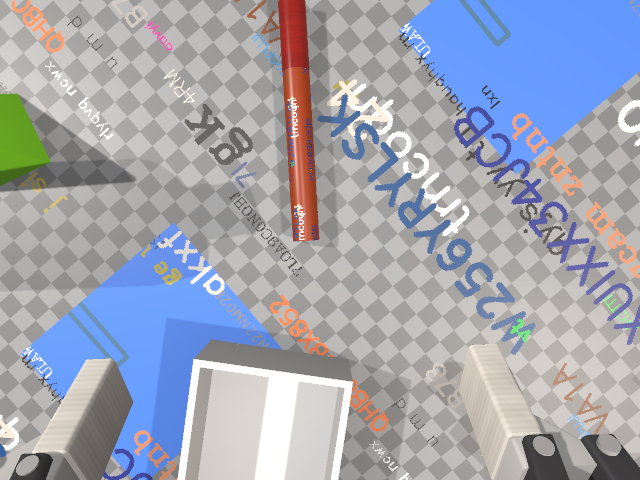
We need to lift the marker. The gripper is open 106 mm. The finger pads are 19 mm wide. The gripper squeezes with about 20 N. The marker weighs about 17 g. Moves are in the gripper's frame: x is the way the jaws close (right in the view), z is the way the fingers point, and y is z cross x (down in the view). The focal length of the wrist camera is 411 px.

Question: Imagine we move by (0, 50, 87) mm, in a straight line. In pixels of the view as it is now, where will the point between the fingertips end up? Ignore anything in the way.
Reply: (305, 307)

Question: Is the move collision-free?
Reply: Yes

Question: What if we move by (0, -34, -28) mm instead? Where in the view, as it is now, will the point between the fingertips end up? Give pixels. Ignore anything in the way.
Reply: (278, 374)

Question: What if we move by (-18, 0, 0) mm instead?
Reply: (236, 376)
